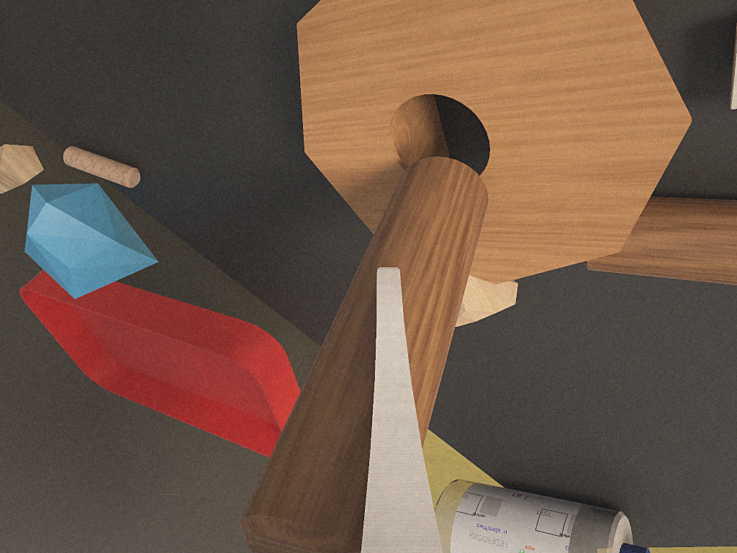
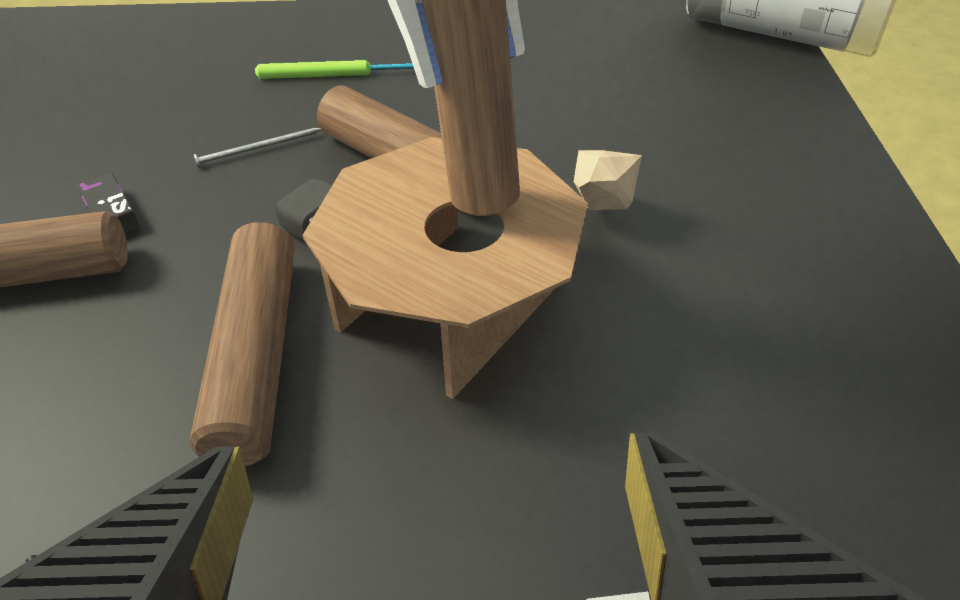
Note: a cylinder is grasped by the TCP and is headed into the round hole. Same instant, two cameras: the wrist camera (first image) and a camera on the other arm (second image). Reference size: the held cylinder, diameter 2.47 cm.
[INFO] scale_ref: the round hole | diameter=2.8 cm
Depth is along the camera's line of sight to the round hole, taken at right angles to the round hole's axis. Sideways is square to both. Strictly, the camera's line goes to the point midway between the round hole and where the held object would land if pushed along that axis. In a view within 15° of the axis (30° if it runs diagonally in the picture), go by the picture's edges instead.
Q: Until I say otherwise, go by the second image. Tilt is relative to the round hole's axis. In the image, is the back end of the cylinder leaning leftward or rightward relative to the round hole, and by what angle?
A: Leftward, 5°
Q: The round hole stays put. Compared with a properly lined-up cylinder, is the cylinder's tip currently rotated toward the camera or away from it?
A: The tip is rotated 5° toward the camera.
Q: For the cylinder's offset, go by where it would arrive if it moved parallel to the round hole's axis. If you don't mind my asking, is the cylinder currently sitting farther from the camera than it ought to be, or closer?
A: farther
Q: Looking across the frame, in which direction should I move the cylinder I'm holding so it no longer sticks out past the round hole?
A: To the left.
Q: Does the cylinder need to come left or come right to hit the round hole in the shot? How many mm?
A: Left, 8 mm
